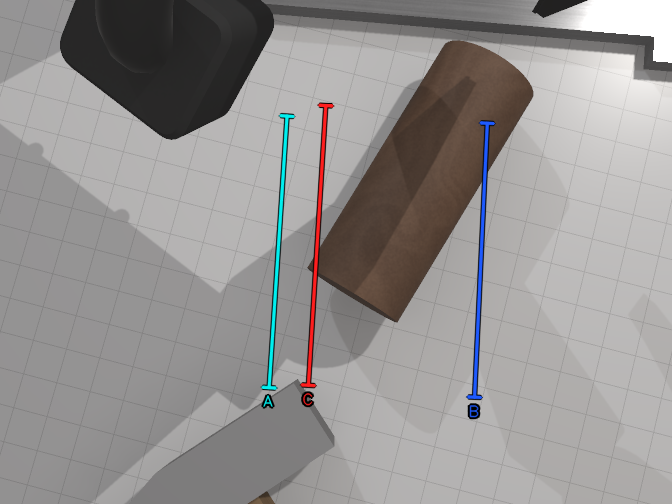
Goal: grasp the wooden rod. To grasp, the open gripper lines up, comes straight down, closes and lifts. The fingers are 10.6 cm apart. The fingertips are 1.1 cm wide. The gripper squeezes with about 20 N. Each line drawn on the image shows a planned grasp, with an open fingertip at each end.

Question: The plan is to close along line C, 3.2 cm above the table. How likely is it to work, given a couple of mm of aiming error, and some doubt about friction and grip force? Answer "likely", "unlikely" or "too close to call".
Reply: unlikely
